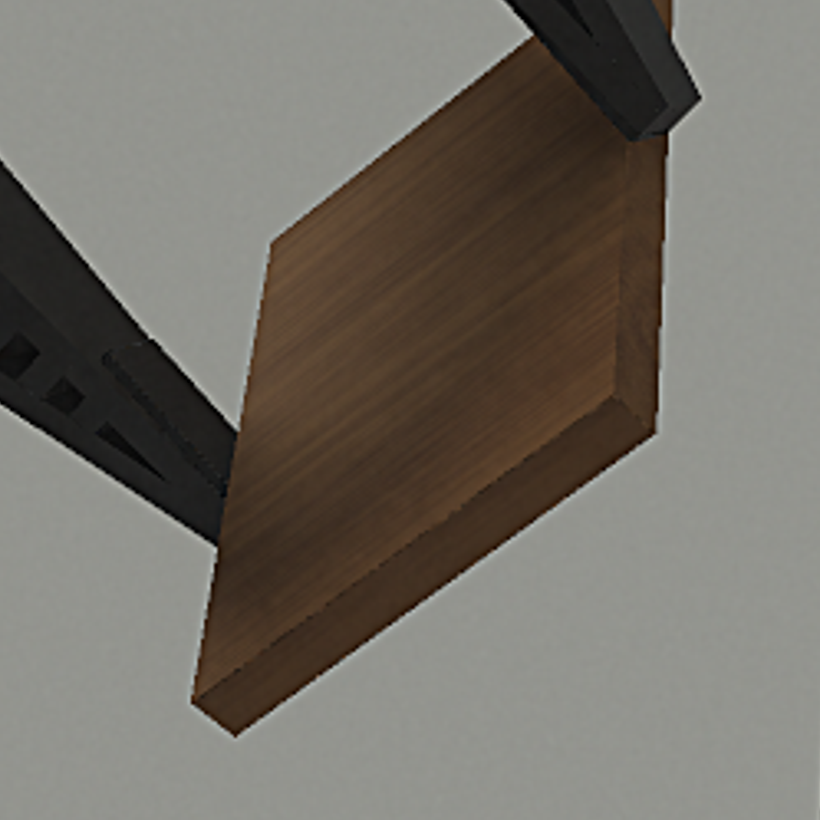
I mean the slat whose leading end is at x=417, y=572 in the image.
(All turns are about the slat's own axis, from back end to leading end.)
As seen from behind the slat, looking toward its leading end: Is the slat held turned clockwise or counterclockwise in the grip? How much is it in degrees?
Counterclockwise, 5°
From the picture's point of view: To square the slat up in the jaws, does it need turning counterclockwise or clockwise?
Counterclockwise
